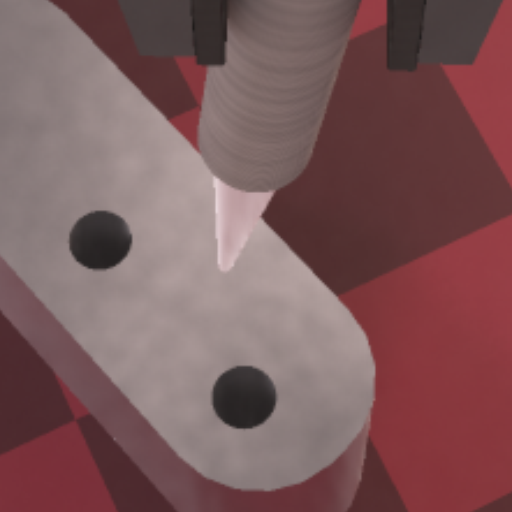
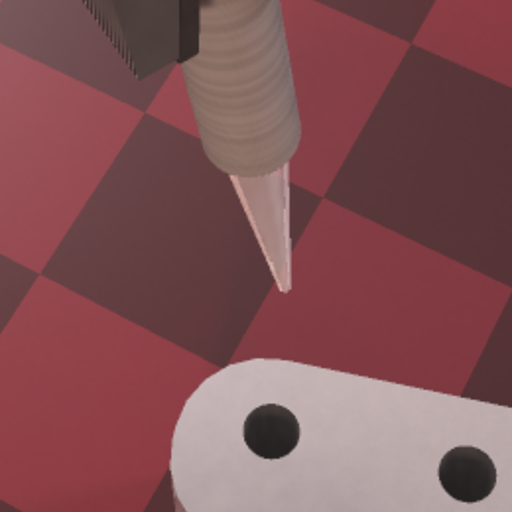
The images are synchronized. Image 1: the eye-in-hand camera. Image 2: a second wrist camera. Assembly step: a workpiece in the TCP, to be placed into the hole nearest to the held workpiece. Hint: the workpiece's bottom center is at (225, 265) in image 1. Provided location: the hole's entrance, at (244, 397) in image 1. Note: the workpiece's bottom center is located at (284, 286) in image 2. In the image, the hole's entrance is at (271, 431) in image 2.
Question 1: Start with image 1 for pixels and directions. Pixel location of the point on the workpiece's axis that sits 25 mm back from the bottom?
(248, 168)
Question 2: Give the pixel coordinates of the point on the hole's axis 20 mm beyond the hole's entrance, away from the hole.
(240, 339)
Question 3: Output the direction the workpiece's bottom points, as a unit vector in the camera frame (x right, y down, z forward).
[-0.11, 0.36, 0.93]
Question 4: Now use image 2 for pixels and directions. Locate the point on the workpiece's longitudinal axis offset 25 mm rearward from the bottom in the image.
(258, 169)
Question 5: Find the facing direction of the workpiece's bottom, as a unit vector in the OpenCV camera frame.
[0.13, 0.51, 0.85]
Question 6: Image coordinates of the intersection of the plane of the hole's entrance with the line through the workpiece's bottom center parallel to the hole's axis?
(278, 427)
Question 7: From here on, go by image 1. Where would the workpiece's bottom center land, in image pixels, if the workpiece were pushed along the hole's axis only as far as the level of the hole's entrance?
(235, 396)
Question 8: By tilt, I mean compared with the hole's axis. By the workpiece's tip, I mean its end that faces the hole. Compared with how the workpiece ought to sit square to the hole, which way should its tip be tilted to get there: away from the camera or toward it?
Toward it
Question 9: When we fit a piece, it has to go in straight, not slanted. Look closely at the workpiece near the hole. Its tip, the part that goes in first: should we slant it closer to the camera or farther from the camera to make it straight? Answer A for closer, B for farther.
A
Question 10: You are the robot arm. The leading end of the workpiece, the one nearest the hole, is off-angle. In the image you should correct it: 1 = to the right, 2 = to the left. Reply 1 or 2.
1
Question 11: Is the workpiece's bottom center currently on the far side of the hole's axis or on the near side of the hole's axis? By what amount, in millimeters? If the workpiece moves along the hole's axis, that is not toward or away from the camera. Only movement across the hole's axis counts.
0 mm
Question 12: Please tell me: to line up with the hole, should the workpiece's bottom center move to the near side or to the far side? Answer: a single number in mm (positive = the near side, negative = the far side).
0
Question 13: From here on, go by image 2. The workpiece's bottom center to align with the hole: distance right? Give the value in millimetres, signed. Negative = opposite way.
-1
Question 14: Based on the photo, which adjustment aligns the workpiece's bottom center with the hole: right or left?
Left
